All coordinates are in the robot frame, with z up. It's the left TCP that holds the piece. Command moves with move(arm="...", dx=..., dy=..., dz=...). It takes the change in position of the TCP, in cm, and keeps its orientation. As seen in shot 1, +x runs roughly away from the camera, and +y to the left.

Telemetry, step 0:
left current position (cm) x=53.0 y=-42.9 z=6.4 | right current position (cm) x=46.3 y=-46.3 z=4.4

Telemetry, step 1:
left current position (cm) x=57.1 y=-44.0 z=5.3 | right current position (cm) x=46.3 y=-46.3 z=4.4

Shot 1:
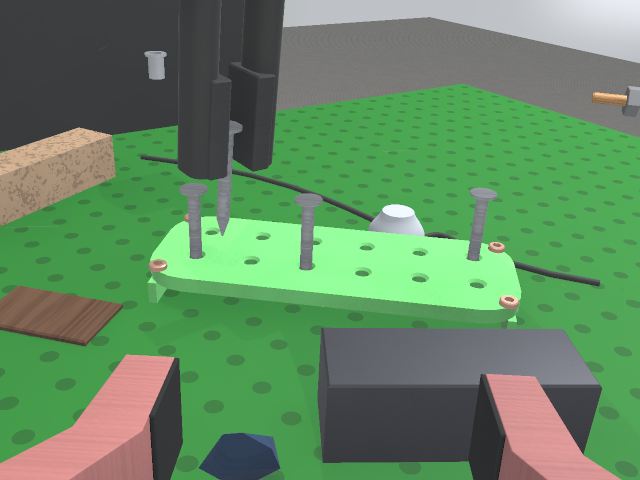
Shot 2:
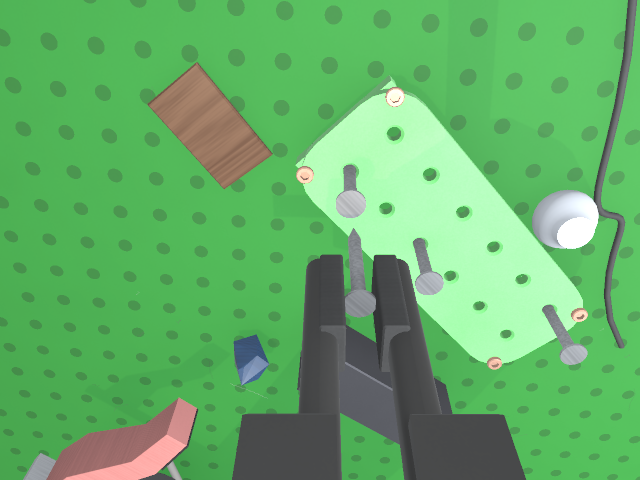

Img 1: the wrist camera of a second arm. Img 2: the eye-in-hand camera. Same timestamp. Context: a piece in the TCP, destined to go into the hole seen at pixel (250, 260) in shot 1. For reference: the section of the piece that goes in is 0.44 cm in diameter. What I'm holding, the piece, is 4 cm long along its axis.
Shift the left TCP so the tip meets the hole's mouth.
move(arm="left", dx=0.8, dy=-1.0, dz=-1.4)

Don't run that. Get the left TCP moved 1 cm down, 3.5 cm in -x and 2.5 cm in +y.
move(arm="left", dx=-3.5, dy=2.5, dz=-1.0)

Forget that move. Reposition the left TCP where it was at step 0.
move(arm="left", dx=-4.1, dy=1.1, dz=1.1)
